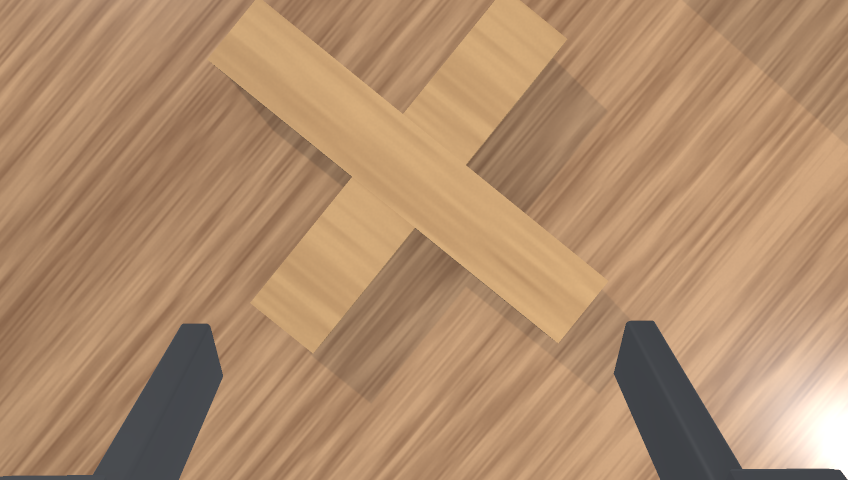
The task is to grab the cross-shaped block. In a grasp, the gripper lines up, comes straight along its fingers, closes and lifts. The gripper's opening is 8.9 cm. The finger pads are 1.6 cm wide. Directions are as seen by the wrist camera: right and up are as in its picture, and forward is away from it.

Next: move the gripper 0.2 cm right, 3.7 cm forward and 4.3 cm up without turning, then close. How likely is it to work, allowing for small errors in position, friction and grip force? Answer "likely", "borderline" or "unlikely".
likely
